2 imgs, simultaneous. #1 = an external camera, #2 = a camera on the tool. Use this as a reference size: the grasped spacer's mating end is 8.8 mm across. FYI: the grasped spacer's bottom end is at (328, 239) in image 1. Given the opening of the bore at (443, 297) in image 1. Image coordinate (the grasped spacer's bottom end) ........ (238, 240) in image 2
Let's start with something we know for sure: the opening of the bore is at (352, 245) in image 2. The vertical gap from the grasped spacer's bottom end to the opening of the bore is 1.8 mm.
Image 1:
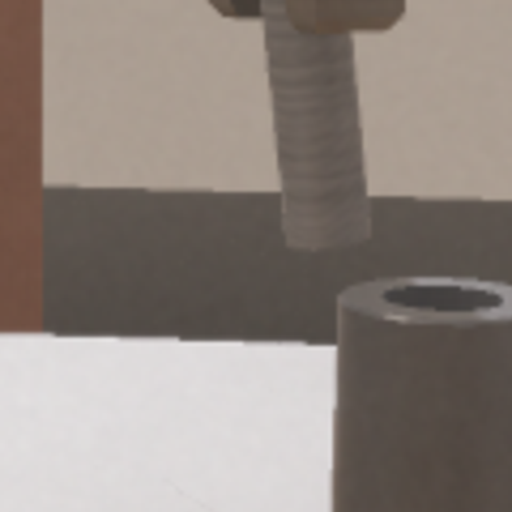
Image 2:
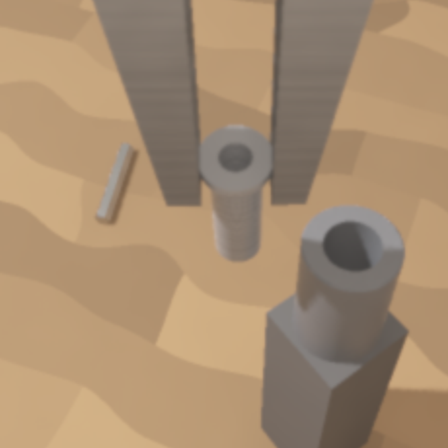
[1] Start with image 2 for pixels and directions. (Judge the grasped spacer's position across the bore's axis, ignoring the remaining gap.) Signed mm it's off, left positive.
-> 21.6 mm

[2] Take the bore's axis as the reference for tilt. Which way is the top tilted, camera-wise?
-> Toward the camera.

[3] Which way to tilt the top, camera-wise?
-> Away from the camera.
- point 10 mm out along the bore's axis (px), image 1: (448, 192)
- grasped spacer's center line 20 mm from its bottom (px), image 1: (309, 44)
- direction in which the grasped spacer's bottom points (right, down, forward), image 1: [0.11, 0.95, 0.30]
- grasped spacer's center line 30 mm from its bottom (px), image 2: (235, 157)
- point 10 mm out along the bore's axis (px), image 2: (359, 215)
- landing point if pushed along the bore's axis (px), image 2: (238, 246)
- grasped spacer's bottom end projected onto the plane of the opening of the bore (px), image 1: (328, 256)
